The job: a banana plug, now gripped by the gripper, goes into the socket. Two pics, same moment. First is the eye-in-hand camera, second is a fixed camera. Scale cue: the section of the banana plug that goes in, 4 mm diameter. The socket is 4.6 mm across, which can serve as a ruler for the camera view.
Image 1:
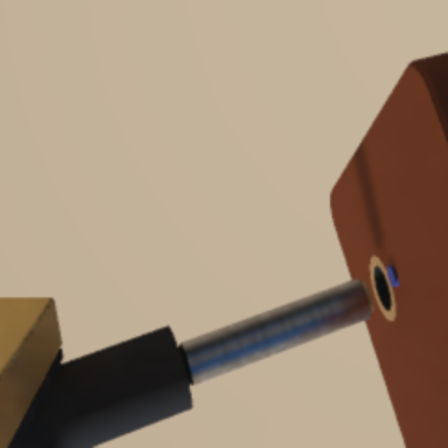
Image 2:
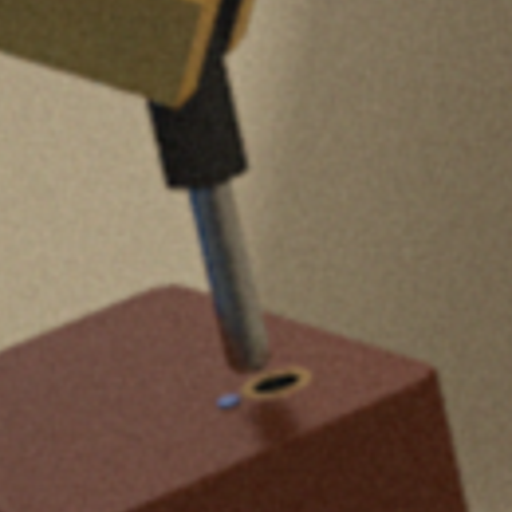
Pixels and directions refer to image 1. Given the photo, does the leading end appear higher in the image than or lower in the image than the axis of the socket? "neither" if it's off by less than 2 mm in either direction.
neither

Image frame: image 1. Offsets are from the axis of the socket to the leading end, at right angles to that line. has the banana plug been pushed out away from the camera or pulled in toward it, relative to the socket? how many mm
pulled in toward the camera, 2 mm

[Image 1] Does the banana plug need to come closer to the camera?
No.
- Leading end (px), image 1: (368, 296)
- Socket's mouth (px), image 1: (382, 288)
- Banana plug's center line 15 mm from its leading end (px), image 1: (213, 354)
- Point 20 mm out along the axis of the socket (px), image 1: (176, 355)
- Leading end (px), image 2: (250, 368)
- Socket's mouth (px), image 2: (276, 383)
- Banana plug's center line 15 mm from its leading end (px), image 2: (214, 209)
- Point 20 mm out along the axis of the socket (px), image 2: (225, 175)
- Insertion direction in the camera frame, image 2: [0.27, 0.91, 0.33]
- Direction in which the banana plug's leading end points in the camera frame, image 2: [0.25, 0.93, 0.28]
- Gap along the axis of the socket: 2 mm
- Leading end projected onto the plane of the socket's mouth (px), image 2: (256, 389)
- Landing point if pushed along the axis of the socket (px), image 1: (389, 289)
